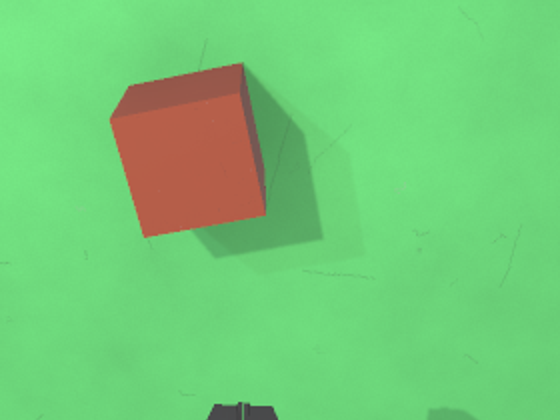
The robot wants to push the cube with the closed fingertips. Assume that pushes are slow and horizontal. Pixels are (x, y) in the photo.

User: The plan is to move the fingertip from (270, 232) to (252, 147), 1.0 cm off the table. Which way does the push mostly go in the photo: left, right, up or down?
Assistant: up

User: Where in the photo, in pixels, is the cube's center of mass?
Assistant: (194, 147)

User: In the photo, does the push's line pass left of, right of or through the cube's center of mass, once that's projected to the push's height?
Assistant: Right of it

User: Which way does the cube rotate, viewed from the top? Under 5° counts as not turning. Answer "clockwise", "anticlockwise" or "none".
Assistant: anticlockwise
